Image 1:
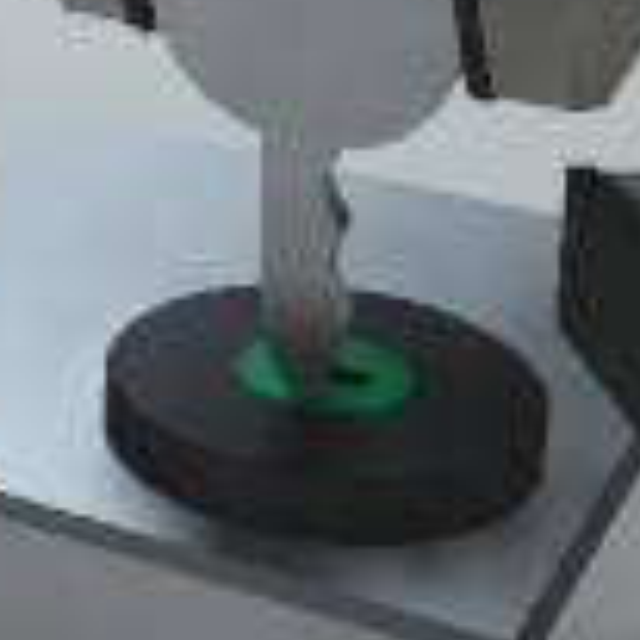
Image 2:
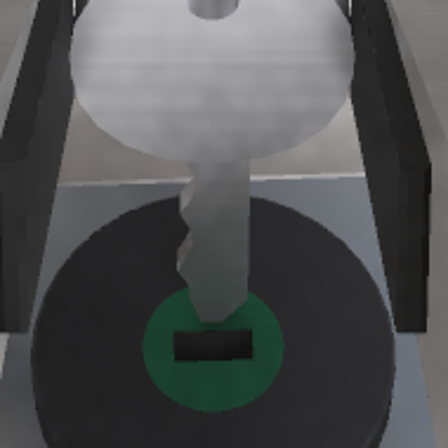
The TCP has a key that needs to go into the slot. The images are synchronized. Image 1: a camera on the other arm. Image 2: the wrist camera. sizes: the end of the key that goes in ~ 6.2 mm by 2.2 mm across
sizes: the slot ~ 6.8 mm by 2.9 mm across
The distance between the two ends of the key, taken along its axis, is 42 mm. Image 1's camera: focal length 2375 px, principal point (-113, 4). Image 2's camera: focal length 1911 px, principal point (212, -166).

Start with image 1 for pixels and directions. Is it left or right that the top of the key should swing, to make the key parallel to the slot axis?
right
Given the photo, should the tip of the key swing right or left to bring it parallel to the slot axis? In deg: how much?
left, 3°
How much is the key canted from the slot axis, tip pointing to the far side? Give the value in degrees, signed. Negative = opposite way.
9
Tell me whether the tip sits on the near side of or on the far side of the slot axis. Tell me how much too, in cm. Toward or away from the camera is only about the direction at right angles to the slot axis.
near side, 0.30 cm
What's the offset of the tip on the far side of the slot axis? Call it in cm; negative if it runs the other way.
-0.30
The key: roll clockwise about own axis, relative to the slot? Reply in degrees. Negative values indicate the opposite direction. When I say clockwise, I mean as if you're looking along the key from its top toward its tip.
2
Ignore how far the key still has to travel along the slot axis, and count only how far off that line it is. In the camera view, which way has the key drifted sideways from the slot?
To the left
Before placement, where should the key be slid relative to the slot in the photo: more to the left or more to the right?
It should be slid more to the right.
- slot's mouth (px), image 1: (324, 372)
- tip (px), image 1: (309, 385)
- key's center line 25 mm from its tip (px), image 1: (310, 73)
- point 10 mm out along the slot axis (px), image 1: (334, 244)
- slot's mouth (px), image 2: (213, 345)
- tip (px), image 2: (211, 311)
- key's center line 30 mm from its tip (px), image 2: (212, 61)
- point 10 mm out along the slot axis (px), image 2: (213, 286)
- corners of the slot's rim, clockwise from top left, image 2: (173, 332), (251, 329), (253, 359), (174, 362)
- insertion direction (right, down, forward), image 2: [0.00, 0.68, 0.73]
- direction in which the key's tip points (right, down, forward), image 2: [0.00, 0.80, 0.60]
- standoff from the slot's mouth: 0.03 cm
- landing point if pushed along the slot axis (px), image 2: (211, 312)
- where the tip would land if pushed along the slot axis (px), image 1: (309, 389)
